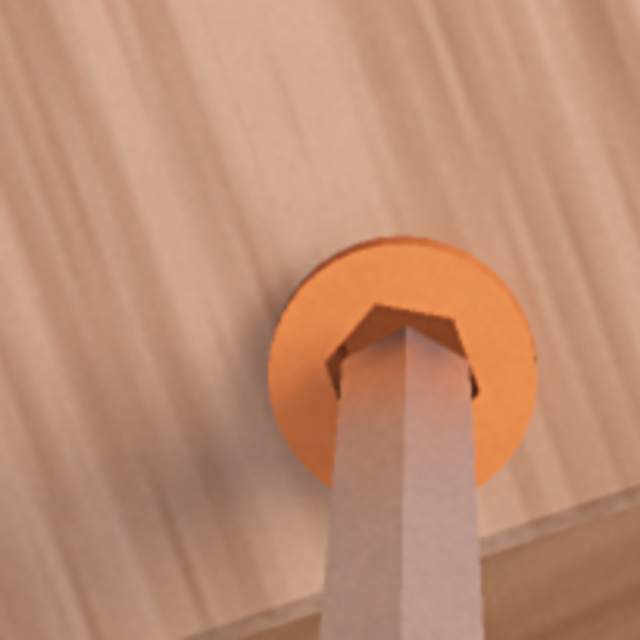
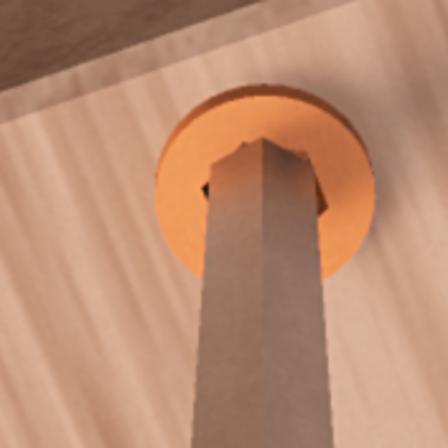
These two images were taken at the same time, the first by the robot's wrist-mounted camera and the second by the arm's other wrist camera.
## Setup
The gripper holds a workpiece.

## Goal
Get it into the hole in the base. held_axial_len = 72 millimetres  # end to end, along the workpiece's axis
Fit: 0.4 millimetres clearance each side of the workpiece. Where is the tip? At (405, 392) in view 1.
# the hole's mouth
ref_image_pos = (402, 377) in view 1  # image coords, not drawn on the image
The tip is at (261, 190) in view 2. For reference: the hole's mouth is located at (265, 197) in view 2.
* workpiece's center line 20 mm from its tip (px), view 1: (403, 519)
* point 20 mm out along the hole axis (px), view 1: (389, 473)
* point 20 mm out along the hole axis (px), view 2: (273, 321)
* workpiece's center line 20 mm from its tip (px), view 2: (262, 291)
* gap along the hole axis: 1 mm
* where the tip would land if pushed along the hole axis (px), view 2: (261, 187)
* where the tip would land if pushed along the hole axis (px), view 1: (406, 390)
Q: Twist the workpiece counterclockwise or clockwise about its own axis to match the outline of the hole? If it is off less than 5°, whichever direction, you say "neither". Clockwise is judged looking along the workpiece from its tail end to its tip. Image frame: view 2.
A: counterclockwise
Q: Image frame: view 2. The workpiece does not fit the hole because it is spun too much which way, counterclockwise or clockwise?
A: clockwise
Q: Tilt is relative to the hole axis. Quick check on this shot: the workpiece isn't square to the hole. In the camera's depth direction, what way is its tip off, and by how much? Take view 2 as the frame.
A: Away from the camera, 5°
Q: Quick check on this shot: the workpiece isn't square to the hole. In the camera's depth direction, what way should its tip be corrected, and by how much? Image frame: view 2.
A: Toward the camera, 5°
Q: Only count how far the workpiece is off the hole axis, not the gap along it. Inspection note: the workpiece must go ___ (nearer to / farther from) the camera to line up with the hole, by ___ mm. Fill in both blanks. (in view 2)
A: Farther from, 1 mm
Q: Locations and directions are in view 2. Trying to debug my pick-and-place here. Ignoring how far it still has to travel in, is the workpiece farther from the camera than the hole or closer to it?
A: Closer
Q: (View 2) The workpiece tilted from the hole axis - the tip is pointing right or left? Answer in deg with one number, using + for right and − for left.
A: 1
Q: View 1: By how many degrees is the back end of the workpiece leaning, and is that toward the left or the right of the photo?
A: 2°, toward the right.
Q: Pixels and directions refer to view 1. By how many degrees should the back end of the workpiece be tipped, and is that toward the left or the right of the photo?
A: 2°, toward the left.
